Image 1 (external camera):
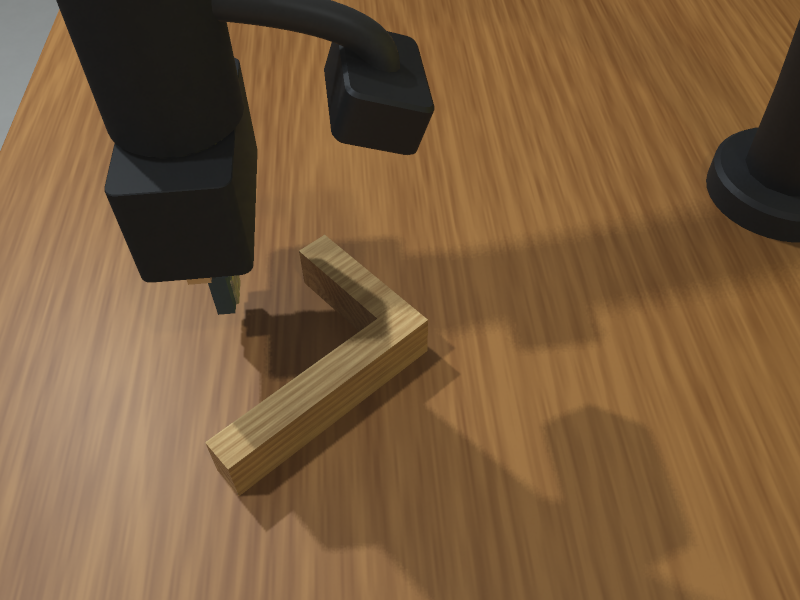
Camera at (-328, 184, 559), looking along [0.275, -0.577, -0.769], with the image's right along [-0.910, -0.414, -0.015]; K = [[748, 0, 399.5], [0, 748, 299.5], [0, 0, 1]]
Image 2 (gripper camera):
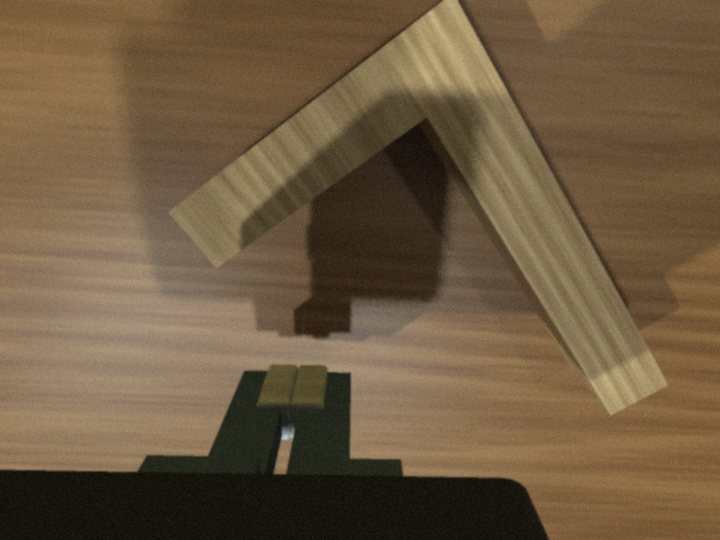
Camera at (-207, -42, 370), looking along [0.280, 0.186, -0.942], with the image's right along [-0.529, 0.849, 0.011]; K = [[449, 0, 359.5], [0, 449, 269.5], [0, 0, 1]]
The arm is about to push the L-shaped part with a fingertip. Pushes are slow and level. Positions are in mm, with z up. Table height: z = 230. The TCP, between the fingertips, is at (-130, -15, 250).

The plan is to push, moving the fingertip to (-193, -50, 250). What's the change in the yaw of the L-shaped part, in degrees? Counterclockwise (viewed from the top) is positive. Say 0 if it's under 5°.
-22

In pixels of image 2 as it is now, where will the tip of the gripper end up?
(300, 139)

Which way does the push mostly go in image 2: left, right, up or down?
up

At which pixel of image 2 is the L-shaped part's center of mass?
(450, 203)

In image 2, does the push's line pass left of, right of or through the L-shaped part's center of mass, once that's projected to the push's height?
Left of it
